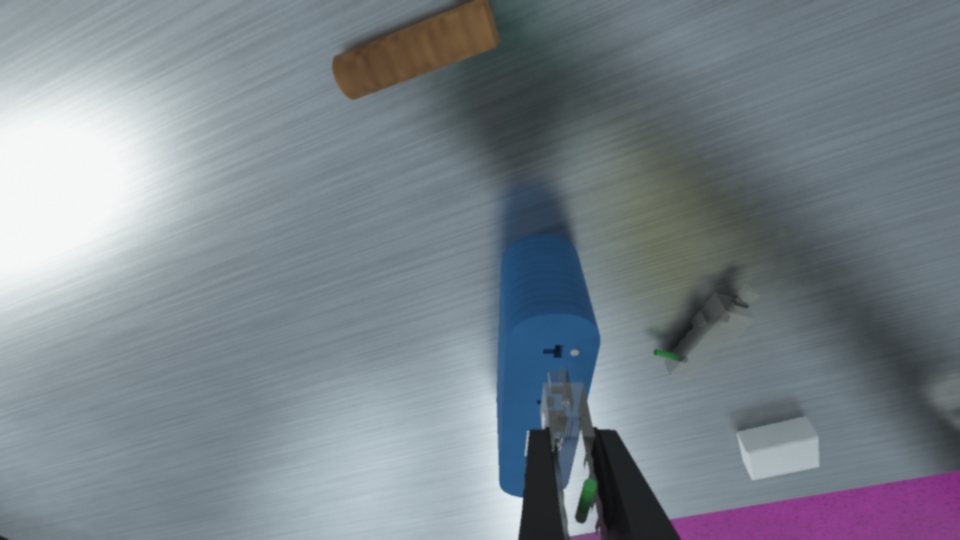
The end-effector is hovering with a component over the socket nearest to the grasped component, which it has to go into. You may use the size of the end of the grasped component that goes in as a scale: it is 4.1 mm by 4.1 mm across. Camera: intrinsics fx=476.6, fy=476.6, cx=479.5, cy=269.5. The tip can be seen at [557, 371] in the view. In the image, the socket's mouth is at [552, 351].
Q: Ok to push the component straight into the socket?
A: Yes. It's lined up and straight, so slide it straight in.
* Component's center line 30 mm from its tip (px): [578, 503]
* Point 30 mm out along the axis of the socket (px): [572, 470]
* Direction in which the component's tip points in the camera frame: [0.00, -0.62, 0.78]
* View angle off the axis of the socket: 49°
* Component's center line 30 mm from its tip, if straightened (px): [578, 503]
